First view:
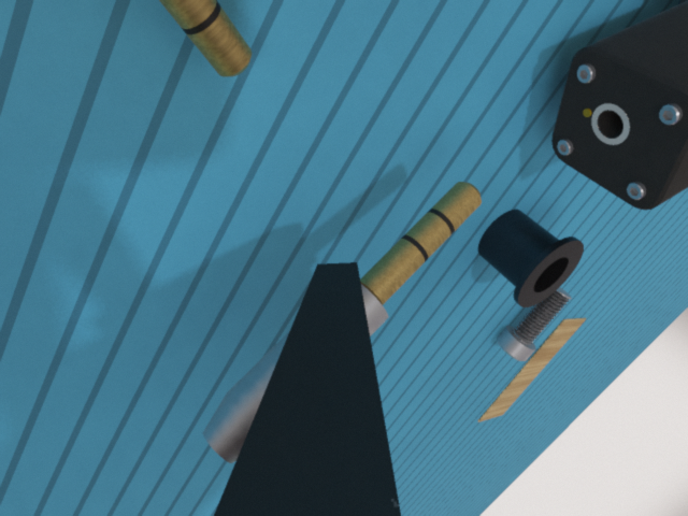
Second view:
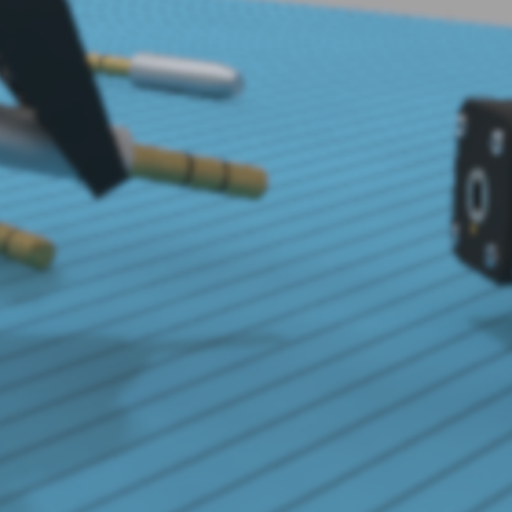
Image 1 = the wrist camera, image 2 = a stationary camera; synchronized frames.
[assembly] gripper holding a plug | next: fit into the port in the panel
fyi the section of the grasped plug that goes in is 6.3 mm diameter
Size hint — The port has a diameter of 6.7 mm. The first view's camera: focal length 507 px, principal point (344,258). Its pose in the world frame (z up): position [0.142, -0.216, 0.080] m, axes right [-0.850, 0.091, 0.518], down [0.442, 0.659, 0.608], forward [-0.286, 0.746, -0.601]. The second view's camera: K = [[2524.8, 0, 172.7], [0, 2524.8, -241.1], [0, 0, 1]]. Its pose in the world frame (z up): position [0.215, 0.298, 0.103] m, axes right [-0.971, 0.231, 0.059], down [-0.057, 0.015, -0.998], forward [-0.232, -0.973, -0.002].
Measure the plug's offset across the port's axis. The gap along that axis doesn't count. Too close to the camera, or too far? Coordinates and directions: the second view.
Too far.

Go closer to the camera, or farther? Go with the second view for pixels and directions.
Closer.

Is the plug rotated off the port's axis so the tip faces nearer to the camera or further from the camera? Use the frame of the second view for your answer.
Further

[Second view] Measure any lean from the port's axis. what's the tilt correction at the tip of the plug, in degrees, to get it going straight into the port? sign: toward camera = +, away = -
+14°

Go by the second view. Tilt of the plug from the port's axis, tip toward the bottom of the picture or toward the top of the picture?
Down

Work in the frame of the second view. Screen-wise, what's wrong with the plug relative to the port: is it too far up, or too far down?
It's too far up on the screen.

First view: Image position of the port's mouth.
(610,124)

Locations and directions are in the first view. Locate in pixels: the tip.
(471,190)

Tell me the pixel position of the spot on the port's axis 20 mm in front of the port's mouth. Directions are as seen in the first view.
(544,158)

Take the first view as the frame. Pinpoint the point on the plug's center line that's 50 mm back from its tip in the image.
(287,376)

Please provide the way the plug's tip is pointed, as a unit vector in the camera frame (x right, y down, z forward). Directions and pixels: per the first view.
[0.70, -0.68, 0.22]

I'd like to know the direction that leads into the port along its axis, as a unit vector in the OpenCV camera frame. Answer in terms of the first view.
[0.85, -0.44, 0.29]

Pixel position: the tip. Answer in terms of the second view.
(262,185)

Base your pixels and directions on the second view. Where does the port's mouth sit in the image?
(477,195)

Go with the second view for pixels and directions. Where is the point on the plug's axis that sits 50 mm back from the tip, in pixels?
(18,138)

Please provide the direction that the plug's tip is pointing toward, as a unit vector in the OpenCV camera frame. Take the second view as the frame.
[0.87, 0.24, 0.43]

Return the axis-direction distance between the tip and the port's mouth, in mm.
40.9 mm

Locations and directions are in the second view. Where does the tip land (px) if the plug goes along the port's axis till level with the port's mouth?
(472,189)

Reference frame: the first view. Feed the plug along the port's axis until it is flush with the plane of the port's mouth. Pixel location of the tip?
(616,115)

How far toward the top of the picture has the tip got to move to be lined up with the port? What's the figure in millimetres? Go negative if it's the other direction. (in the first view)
-1.1
